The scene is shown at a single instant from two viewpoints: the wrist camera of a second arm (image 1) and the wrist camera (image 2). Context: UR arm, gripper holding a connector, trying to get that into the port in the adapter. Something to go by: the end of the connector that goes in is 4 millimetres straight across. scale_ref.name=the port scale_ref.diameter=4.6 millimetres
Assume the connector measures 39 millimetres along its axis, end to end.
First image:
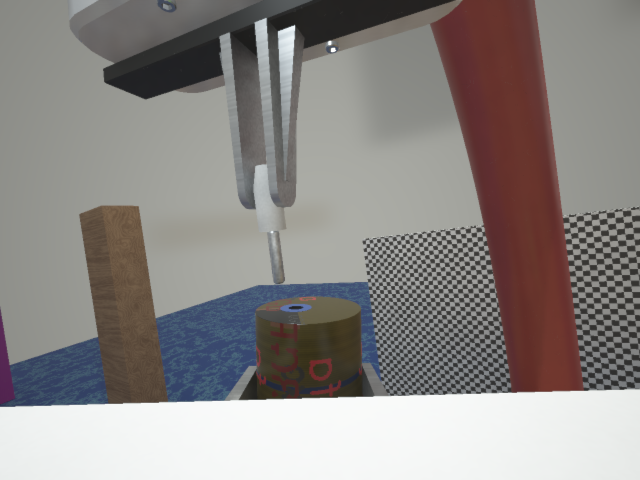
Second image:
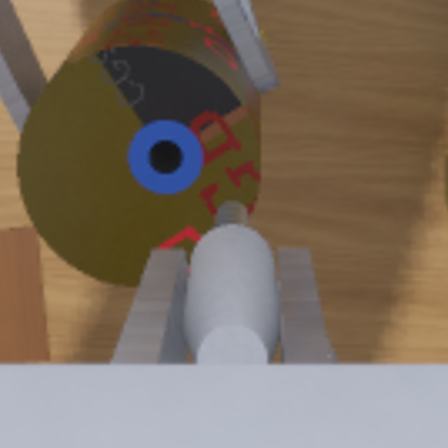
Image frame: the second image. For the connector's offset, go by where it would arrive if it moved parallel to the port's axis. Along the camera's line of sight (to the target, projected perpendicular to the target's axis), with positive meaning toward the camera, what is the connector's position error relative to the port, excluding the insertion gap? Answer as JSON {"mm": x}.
{"mm": -3.3}
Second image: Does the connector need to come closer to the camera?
Yes.
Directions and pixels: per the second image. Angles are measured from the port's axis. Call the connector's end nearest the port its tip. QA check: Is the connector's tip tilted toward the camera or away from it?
The tip is tilted 8.2° away from the camera.
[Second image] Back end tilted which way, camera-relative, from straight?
Toward the camera.
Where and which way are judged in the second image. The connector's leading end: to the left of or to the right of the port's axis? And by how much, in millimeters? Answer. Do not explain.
right, 9.6 mm
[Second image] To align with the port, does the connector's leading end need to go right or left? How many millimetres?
left, 9.6 mm
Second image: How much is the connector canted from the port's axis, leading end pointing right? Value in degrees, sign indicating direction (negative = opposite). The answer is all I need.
-0.3
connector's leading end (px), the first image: x=279, y=282
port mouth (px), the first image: x=296, y=307
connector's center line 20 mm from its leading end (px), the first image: x=272, y=224
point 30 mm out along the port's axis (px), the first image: x=293, y=211
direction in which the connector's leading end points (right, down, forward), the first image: [0.10, 0.99, 0.13]
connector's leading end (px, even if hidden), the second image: x=232, y=216
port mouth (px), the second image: x=165, y=157
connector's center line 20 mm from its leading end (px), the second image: x=232, y=276
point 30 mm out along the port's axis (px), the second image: x=135, y=274
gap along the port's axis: 6.6 mm
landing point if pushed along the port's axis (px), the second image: x=233, y=193
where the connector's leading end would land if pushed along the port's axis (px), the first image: x=279, y=302
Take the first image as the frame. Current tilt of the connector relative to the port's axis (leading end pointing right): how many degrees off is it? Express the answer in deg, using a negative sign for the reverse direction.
5.5
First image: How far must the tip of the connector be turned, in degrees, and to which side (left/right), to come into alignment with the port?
5.5 degrees, left
